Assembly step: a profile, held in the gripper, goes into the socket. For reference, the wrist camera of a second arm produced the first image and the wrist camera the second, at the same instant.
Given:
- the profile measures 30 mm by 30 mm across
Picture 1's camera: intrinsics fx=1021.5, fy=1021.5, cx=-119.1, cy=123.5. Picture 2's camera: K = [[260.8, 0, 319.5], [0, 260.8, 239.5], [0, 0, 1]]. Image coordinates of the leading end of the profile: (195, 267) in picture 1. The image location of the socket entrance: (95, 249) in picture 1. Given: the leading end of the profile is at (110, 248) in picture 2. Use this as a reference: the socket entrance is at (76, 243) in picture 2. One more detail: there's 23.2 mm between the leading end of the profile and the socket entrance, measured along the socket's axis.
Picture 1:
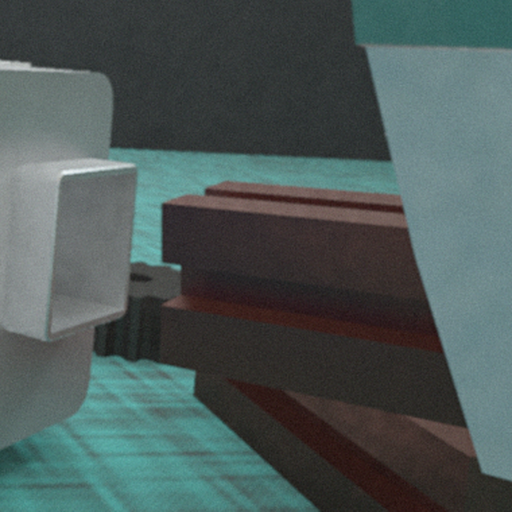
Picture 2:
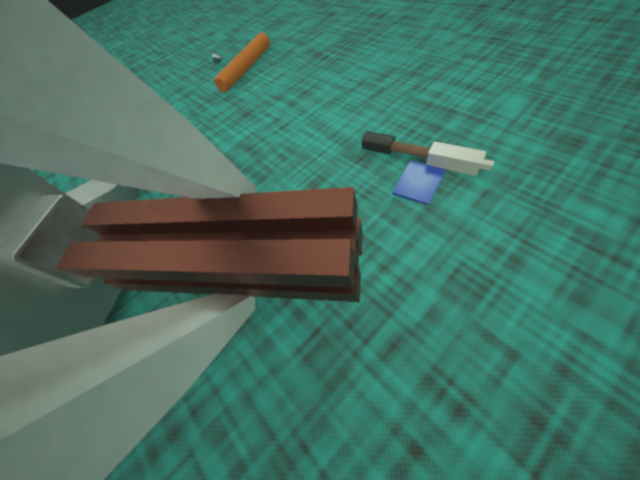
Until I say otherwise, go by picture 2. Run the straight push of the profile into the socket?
No. Tilt the profile's rear end 2.8 degrees away from the camera, pivoting on its tip. Turn it 4.2 degrees clockwise, as seen from its rear end. Shift the profile 0.2 cm up in the image and 0.2 cm away from the camera. Then slide it straight in.
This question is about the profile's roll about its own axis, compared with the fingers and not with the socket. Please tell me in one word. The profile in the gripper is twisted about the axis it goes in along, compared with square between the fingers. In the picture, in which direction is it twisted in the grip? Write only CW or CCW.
CW
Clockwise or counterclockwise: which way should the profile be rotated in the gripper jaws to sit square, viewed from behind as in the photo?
Counterclockwise
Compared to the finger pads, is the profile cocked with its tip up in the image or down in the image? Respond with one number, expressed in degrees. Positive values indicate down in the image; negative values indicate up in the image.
+1.4
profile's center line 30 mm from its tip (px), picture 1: (360, 291)
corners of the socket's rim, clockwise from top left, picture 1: (63, 181), (135, 172), (123, 309), (50, 333)
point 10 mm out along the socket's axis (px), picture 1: (138, 258)
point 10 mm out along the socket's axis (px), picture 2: (92, 243)
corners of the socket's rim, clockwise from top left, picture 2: (64, 198), (118, 233), (87, 285), (17, 257)
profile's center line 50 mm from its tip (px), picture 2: (203, 248)
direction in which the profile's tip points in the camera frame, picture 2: [-0.97, 0.01, 0.26]
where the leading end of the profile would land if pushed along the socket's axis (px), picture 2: (71, 247)
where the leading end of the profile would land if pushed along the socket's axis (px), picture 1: (88, 246)
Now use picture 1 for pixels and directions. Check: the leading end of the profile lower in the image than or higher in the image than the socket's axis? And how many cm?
0.0 cm
